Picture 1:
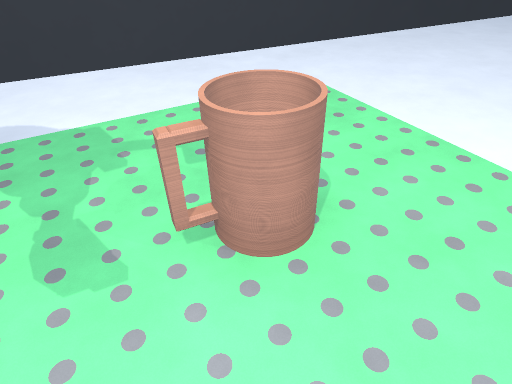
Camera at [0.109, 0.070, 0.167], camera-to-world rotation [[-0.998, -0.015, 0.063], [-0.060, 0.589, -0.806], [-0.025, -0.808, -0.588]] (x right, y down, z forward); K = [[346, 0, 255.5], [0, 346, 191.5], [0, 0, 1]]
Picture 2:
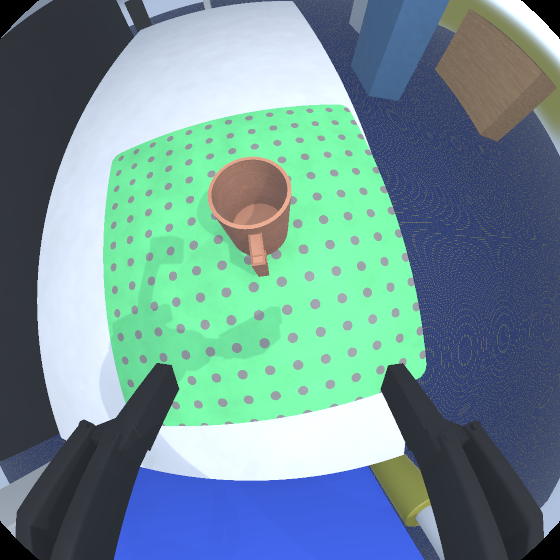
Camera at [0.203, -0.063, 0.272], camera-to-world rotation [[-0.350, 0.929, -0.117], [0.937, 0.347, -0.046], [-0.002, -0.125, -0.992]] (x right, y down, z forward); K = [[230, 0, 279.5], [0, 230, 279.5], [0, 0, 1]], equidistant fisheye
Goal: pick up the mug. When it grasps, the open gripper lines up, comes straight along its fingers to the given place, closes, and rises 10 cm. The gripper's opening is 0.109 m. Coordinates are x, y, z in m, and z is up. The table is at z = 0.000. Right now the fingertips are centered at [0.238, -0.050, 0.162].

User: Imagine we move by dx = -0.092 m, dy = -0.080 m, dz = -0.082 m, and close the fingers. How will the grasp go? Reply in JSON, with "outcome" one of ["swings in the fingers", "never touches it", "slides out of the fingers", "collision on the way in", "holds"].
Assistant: {"outcome": "holds"}

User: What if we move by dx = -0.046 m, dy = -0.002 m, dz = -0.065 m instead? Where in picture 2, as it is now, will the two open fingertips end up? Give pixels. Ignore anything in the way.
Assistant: [227, 300] and [365, 300]

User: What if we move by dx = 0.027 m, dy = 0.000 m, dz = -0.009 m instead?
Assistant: [171, 410] and [358, 415]

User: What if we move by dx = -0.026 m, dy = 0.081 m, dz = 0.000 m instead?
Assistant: [340, 389] and [486, 361]

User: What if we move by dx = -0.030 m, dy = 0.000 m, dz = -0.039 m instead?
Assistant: [213, 322] and [374, 320]
